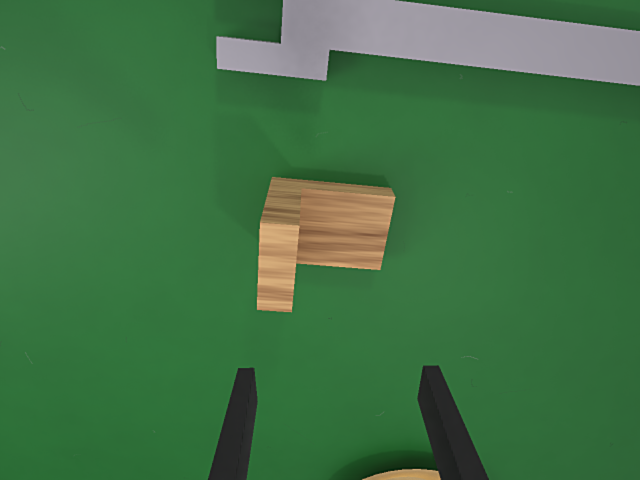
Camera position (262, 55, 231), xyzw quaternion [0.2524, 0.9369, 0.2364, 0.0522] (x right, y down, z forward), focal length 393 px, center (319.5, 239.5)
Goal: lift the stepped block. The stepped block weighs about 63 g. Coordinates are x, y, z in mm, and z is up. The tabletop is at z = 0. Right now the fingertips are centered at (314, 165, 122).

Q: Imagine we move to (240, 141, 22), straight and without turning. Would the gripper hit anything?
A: No
